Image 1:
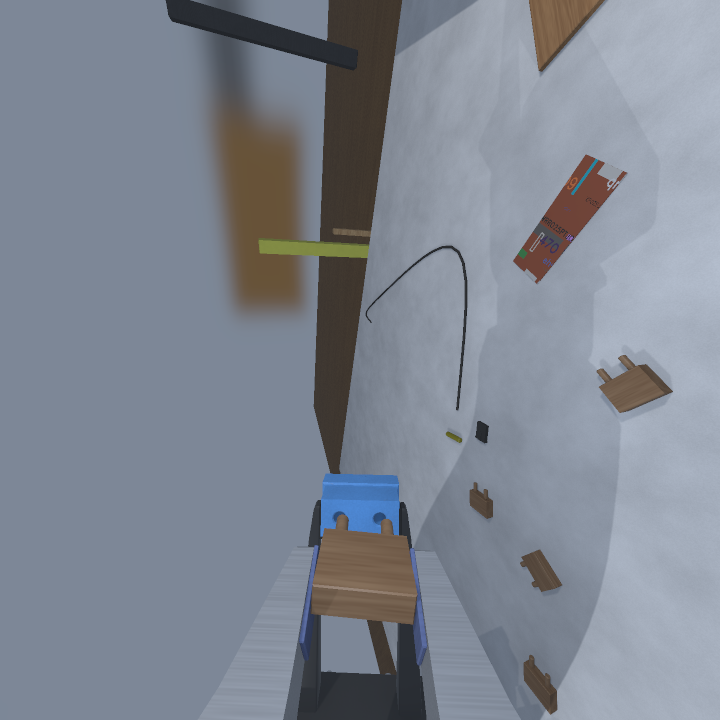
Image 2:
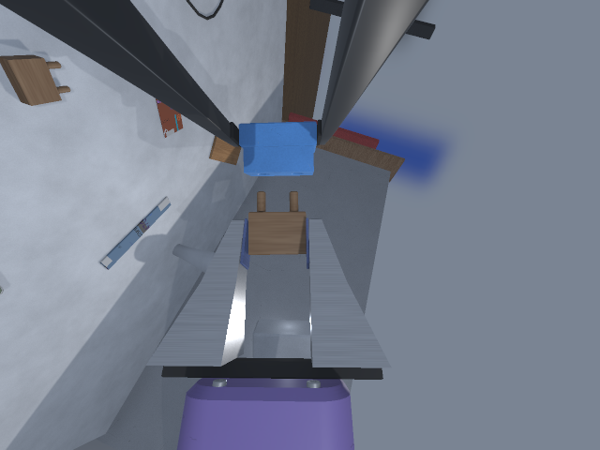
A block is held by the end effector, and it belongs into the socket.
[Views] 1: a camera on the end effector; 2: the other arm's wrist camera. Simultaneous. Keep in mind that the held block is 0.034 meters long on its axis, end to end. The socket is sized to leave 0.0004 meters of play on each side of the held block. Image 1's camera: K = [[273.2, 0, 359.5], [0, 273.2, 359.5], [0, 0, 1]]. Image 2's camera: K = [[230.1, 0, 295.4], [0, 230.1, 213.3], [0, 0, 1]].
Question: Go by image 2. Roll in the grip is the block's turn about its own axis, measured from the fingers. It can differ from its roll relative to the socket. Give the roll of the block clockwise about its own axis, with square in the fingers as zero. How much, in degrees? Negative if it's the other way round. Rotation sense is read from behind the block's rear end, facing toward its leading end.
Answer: 4
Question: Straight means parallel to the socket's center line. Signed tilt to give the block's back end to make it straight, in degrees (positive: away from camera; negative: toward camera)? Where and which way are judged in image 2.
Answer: +7°
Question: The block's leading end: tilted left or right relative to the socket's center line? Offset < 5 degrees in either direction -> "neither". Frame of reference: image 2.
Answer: neither
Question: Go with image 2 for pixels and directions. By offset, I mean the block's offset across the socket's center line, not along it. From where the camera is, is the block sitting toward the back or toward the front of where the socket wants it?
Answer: back
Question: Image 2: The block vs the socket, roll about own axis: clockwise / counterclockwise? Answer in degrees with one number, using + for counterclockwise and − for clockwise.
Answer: -4
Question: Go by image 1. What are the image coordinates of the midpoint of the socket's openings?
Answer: [359, 519]
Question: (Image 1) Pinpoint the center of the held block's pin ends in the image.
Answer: [364, 521]
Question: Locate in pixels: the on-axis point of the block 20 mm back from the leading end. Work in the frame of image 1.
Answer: [364, 563]
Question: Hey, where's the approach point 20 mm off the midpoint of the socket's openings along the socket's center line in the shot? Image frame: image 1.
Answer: [358, 550]
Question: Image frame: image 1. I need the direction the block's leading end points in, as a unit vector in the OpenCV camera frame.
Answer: [0.03, -0.13, 0.99]
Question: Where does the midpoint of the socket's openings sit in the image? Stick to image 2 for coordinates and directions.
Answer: [280, 174]
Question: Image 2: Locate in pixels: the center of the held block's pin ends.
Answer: [277, 191]
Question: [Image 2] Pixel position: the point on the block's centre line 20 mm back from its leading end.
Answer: [277, 227]
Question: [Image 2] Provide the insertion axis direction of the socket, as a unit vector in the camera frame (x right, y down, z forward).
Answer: [-0.01, -1.00, -0.05]
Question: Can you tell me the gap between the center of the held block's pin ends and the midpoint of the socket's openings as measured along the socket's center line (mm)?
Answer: 9.2
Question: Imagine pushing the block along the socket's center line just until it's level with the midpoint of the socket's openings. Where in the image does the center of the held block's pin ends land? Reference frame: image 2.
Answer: [277, 175]
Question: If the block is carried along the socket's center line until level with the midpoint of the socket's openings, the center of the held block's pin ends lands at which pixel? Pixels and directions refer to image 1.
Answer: [364, 508]
